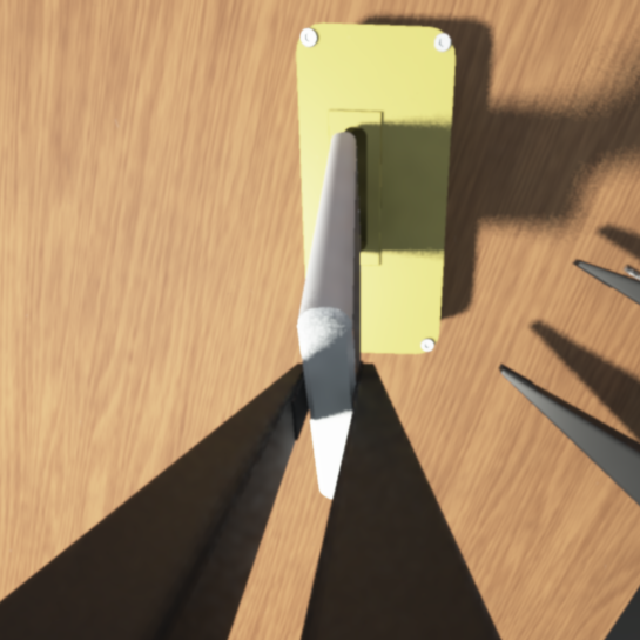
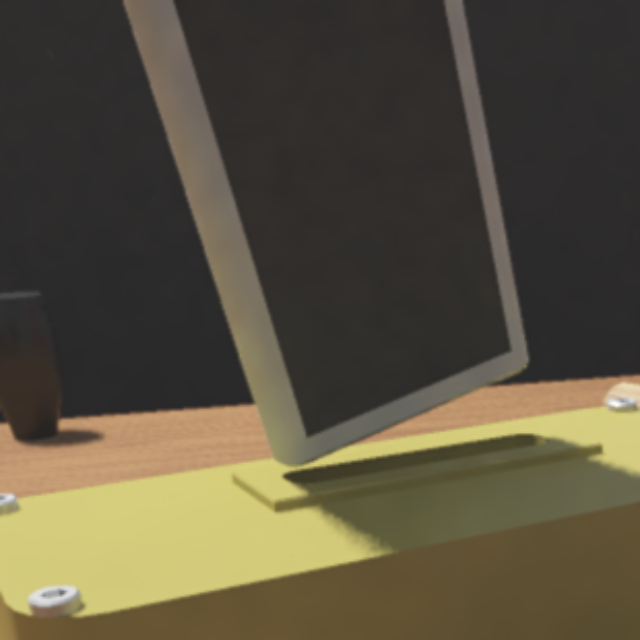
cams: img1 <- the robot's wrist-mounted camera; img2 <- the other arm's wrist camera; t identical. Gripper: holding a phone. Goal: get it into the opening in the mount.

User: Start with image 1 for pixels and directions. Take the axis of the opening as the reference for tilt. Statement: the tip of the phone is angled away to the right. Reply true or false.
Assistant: false

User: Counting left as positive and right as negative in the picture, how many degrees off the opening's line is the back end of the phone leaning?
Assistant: -4°

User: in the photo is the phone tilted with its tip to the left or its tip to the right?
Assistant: left

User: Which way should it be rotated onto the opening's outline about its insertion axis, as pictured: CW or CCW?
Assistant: CW

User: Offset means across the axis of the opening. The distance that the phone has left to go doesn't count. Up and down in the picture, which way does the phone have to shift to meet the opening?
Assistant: Up

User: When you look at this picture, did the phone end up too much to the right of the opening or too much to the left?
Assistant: left

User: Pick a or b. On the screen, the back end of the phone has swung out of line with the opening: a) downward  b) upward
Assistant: a

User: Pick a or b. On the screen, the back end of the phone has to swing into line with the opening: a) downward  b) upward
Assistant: b
